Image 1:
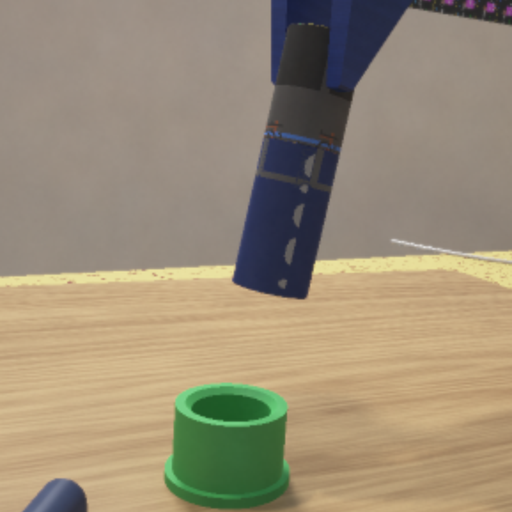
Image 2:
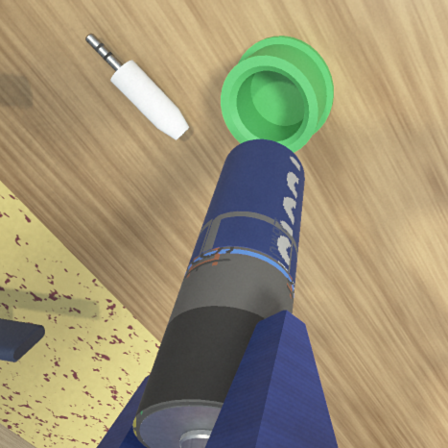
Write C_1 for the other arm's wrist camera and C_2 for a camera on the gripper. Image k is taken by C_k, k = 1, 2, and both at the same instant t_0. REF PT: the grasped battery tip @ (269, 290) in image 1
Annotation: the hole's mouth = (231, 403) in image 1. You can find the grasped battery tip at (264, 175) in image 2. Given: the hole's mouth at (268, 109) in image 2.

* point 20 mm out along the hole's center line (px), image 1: (236, 332)
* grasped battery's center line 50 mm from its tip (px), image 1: (310, 109)
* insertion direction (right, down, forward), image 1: [-0.07, 0.98, 0.19]
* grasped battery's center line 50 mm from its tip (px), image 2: (231, 329)
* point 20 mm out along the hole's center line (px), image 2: (250, 131)
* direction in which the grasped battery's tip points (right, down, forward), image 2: [0.02, -0.68, 0.73]
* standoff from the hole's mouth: 30.8 mm
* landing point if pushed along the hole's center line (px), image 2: (289, 135)
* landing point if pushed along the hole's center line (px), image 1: (262, 397)
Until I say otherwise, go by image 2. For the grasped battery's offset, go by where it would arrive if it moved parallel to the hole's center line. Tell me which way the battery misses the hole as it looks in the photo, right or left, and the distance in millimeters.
Right, 6.1 millimeters
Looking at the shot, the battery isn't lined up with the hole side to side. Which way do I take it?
Left
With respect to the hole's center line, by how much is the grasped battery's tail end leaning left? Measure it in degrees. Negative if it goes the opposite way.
-7
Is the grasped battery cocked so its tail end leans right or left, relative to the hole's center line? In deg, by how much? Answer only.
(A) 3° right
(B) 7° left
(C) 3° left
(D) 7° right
D
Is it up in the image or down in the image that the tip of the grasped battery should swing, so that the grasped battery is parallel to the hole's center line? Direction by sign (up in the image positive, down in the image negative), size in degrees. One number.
-8
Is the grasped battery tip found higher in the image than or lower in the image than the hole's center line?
lower
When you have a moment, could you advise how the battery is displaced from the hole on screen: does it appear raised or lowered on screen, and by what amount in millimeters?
Lowered, 7.7 mm
